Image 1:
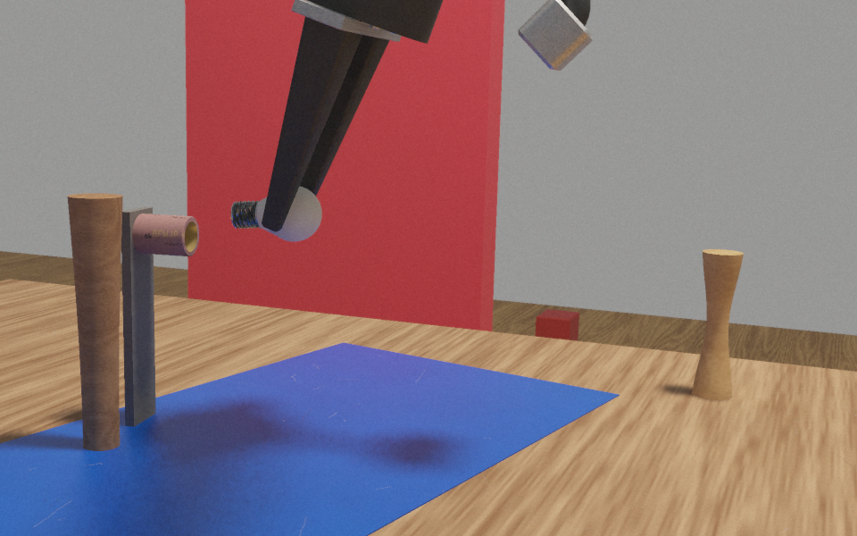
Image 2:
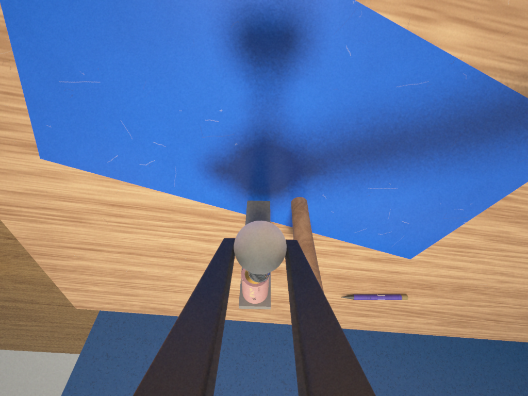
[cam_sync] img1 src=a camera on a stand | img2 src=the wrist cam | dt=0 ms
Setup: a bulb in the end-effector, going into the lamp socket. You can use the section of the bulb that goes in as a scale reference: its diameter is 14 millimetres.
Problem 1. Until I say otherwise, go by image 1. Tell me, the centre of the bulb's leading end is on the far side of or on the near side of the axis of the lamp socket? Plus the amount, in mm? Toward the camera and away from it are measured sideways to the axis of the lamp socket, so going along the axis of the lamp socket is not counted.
4.4 mm to the near side
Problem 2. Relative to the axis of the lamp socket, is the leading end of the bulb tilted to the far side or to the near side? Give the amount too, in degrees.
1.2 degrees to the far side
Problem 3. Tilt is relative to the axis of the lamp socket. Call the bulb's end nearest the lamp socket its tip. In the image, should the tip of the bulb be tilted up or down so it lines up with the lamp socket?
up
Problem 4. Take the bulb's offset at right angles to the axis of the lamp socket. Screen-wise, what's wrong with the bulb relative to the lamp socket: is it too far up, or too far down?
It's too far up on the screen.
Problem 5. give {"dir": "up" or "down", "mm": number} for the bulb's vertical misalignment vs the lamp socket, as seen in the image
{"dir": "up", "mm": 12.1}
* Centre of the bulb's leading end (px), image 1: (235, 214)
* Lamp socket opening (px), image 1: (191, 236)
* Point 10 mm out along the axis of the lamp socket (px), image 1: (209, 237)
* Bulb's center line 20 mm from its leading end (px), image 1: (273, 214)
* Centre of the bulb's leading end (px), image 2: (259, 272)
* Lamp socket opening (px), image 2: (255, 273)
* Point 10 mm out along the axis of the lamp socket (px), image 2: (255, 266)
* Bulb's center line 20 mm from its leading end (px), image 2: (259, 256)
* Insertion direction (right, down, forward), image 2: [-0.03, 0.71, 0.71]
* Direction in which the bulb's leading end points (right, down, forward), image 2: [-0.04, 0.65, 0.76]
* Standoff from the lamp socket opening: 25.4 mm
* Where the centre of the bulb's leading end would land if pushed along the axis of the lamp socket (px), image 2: (258, 290)
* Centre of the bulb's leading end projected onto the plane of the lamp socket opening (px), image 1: (188, 212)
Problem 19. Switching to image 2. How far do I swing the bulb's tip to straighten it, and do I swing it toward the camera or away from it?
4.3°, toward the camera
